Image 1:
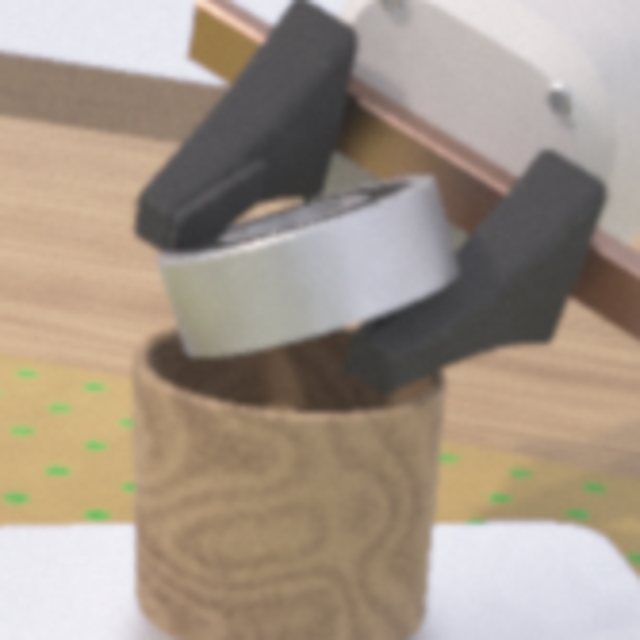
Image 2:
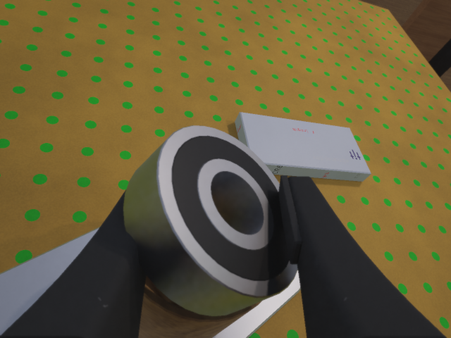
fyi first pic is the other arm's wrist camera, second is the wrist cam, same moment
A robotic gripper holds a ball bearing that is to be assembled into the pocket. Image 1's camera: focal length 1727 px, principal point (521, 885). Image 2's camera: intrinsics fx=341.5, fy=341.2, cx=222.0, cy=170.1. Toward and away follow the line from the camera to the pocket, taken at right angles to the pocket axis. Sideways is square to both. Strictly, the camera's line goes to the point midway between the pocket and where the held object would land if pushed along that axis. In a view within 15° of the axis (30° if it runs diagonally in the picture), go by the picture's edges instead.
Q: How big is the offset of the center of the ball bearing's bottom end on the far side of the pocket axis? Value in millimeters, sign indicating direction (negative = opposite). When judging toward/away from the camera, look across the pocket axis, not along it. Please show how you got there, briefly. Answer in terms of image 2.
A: Image 2: bottom at (202, 226), pocket at (205, 230)
Image 1: bottom at (322, 309), pocket at (291, 364)
Let g be the gap along the axis, d the offset away from image 2's camera, and s the offset to the right in image 2
s ≈ -1.2 mm
In image 2 it looks 0.5 mm out along the axis: 0.52 g + 0.85 d + 0.01 s = 0.5
In image 1 it looks 8.8 mm out along the axis: 0.95 g - 0.17 d + 0.24 s = 8.8
Solving: g = 8.7 mm, d = -4.7 mm
Answer: -4.7
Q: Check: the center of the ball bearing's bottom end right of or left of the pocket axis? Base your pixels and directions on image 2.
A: left
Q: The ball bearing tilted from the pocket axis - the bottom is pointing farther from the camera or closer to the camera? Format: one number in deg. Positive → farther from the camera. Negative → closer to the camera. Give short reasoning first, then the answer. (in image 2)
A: Bottom at (202, 226)
10 mm back along its center line: (226, 209)
If it were straight, that would be at (213, 207)
The difference has a component of 6.9 px farther from the camera
At about 3.26 px/mm, that's 6.9 / 3.26 = 2.1 mm
Its back end leans asin(2.1 / 10) = 12° that way, so its bottom points closer to the camera
Answer: -12
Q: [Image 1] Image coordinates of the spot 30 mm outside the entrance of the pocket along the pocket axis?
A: (299, 171)
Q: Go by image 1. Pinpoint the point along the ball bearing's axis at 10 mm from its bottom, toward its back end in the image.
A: (303, 247)
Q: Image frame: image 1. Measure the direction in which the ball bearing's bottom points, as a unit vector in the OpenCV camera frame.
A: [0.26, 0.85, 0.46]
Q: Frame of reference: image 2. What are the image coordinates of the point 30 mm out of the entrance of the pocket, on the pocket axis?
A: (241, 172)
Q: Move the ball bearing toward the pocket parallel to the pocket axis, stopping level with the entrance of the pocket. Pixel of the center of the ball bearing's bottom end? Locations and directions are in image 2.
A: (193, 240)
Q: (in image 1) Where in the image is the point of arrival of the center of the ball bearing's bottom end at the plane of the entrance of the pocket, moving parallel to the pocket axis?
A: (319, 363)
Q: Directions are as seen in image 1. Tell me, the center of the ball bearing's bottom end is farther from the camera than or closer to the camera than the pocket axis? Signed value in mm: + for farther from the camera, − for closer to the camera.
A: +1.8
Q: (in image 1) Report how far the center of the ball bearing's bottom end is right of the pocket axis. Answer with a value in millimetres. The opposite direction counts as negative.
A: +4.6
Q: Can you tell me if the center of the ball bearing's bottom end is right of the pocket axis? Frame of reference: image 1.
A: yes
